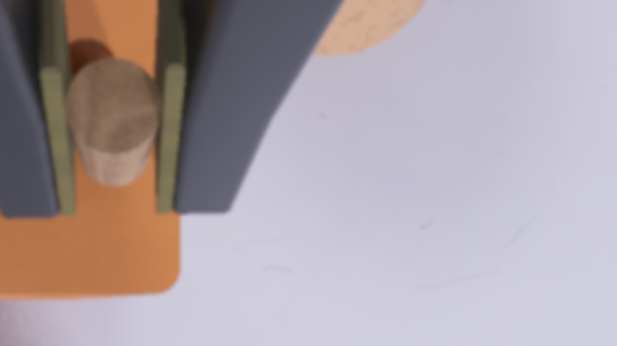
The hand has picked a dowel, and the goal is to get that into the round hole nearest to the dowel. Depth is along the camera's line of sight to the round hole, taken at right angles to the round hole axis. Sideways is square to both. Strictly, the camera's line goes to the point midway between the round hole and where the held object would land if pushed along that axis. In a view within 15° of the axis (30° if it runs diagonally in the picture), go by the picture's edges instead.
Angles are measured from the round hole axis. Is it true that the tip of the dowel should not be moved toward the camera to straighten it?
No

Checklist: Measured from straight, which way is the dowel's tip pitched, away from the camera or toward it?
The tip is pitched 26.7° away from the camera.

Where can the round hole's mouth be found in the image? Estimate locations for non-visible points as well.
(89, 73)

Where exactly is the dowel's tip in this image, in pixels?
(114, 151)

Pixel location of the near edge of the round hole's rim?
(59, 83)

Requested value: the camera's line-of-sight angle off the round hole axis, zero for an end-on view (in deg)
28.3

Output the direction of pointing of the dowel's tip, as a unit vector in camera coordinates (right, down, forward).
[0.00, -0.06, 1.00]

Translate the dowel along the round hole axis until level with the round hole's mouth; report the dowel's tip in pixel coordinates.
(102, 155)

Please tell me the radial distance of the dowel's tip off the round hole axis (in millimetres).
11
